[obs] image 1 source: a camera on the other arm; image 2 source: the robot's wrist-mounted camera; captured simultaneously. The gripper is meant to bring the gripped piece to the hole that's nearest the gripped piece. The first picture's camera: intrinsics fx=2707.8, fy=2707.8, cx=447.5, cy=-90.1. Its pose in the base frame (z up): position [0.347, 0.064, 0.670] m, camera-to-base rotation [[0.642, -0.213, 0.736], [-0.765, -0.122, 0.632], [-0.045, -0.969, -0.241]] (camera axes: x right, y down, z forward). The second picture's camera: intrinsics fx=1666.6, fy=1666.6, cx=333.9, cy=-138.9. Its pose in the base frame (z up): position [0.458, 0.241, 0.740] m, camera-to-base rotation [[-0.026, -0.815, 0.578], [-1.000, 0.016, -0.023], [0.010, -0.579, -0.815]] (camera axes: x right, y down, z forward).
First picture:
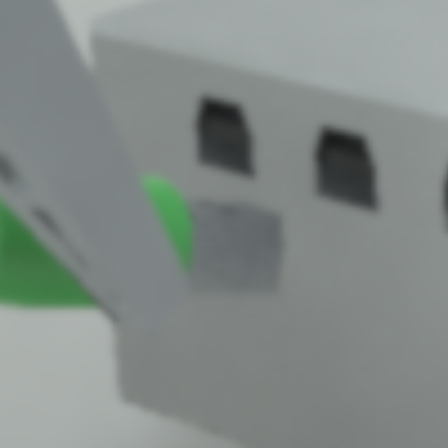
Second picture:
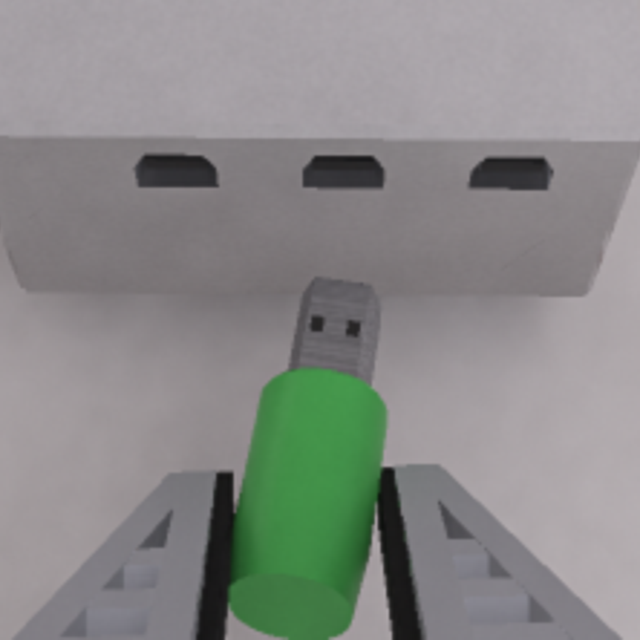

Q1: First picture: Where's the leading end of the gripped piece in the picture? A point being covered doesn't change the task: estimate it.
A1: (259, 245)
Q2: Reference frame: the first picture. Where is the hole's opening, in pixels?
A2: (345, 167)
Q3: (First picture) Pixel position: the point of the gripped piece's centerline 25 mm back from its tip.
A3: (36, 240)
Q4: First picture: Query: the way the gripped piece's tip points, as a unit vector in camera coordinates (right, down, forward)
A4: [0.75, 0.10, 0.66]
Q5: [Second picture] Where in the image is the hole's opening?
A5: (343, 172)
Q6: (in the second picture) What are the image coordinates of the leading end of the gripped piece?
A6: (342, 302)
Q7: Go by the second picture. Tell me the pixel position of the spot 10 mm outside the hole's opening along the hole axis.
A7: (343, 265)
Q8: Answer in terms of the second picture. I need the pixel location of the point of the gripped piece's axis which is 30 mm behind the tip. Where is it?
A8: (293, 584)
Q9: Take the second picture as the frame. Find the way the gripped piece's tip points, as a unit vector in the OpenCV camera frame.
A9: [0.14, -0.60, 0.79]
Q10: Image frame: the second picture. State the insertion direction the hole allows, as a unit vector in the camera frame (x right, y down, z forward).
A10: [0.00, -0.82, 0.58]
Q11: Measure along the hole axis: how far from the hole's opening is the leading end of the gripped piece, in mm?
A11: 12 mm
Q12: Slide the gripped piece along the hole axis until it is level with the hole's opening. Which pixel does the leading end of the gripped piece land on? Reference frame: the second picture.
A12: (342, 190)
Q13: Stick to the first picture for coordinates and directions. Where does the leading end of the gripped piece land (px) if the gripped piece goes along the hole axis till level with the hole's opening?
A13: (346, 209)
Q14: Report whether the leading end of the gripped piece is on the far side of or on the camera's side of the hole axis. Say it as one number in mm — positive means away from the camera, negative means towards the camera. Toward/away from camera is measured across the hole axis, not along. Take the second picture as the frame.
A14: 4
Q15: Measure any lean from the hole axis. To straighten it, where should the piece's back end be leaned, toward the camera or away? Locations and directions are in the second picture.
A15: It should be leaned away from the camera.
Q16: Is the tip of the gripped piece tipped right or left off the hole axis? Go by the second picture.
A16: right
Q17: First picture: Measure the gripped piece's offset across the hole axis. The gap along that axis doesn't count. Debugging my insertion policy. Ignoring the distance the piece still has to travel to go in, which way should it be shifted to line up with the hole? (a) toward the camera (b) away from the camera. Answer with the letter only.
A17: a
